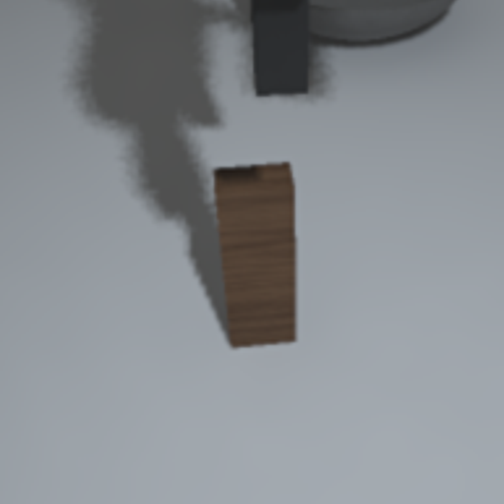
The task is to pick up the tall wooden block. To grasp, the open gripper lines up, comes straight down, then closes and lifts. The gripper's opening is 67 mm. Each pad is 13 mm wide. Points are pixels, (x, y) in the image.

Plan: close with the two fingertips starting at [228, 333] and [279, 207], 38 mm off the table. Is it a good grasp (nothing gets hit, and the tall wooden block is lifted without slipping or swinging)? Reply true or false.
true
